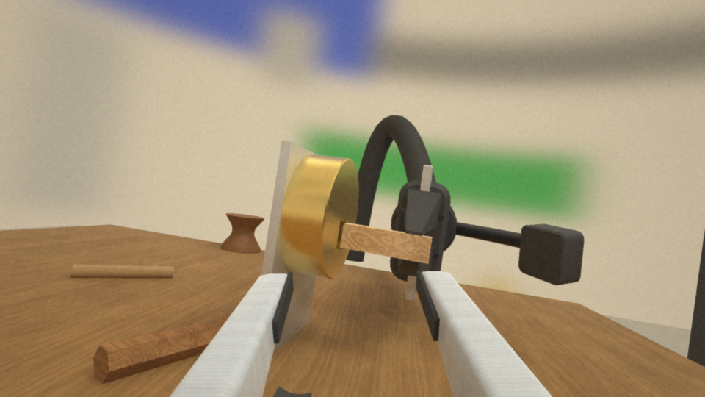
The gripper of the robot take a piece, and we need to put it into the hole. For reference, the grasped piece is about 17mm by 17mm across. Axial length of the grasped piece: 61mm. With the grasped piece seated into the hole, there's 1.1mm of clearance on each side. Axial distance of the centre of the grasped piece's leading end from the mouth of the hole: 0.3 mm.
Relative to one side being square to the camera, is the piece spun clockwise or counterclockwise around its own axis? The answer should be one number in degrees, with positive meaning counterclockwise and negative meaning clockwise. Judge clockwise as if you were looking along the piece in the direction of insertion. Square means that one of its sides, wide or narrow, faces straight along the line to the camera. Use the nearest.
5
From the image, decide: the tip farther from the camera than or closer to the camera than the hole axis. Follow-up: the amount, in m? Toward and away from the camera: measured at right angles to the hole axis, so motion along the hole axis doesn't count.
Hard to tell from this view: somewhere between 0.0040 m farther and 0.0160 m farther. I'd look again from closer, or from another side.
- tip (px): (344, 234)
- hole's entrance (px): (341, 235)
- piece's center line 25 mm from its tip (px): (378, 240)
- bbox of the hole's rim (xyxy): [336, 221, 347, 249]
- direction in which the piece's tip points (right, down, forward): [-0.96, -0.14, 0.23]
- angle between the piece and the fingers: 89°
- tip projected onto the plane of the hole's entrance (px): (344, 234)
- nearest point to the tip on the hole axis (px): (342, 235)
